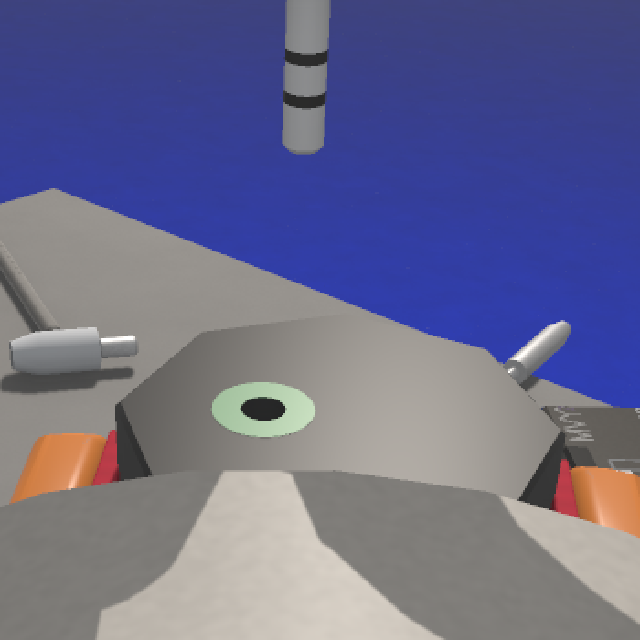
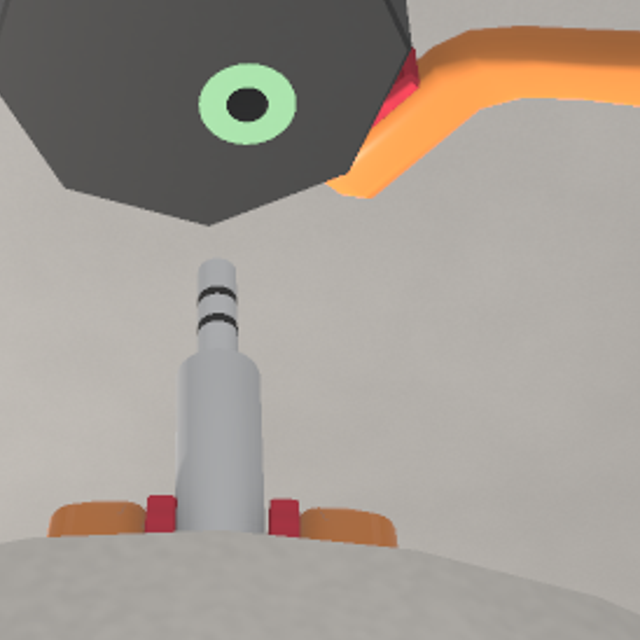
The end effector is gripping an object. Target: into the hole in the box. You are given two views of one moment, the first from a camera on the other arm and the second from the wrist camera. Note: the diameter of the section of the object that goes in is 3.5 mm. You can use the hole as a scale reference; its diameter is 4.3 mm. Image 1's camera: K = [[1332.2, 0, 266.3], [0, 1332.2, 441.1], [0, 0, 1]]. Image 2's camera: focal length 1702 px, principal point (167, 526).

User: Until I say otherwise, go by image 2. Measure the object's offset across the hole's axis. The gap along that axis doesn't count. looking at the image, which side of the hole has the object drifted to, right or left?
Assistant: left

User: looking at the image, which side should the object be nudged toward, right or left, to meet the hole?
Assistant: right

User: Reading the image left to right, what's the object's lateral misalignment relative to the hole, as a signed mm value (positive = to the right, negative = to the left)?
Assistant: -3 mm
